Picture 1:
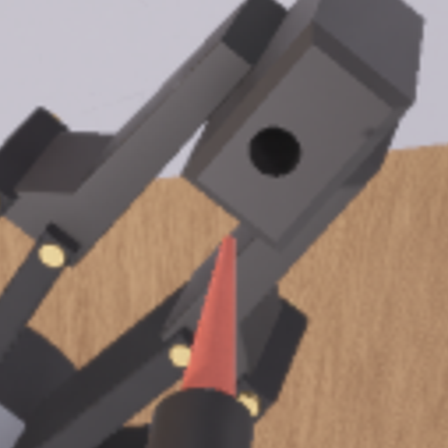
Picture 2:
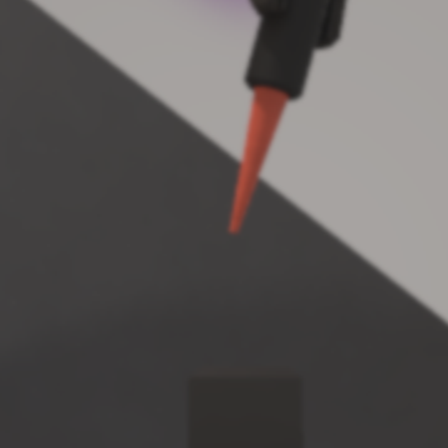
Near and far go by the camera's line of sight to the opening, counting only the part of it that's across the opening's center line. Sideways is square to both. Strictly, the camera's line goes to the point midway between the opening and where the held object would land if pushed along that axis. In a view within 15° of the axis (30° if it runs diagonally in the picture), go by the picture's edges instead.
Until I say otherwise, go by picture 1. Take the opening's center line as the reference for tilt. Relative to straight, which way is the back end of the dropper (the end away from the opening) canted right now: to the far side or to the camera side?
Far side

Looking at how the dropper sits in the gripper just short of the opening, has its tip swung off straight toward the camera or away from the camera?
Its tip has swung 19° toward the camera.

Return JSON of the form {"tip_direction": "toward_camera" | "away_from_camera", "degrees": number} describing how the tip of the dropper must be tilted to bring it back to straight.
{"tip_direction": "away_from_camera", "degrees": 19}

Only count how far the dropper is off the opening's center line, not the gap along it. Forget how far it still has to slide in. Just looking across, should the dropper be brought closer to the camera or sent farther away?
closer

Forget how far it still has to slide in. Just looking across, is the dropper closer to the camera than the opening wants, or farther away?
farther away

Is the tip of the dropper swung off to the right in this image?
No.

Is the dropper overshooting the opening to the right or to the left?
left

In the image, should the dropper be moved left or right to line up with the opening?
Right

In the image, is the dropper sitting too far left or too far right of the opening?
Left
